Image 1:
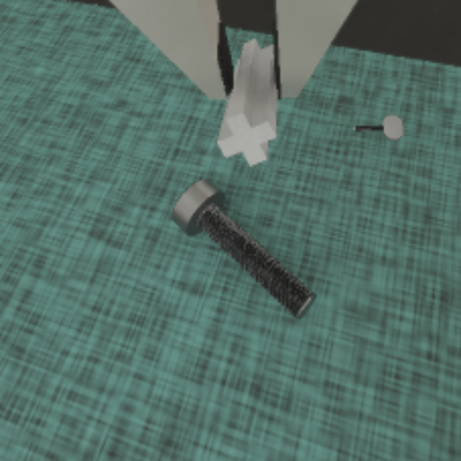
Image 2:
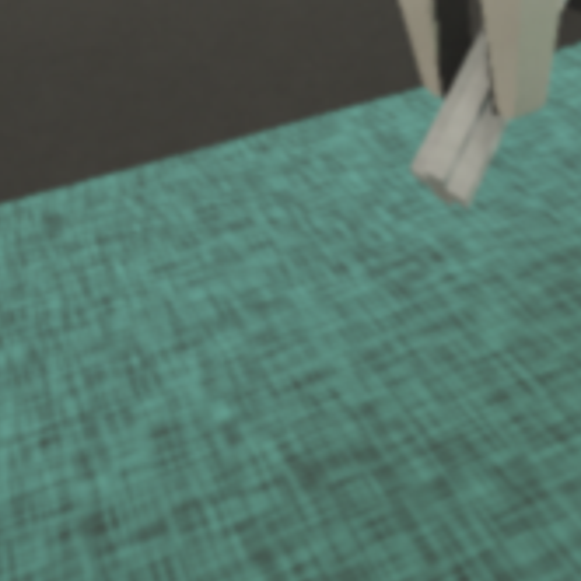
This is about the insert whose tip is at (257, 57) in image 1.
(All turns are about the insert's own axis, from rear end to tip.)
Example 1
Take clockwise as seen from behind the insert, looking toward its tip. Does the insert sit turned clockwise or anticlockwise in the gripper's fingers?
Anticlockwise
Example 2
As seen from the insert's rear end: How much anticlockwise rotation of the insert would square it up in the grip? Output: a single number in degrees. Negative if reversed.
-22
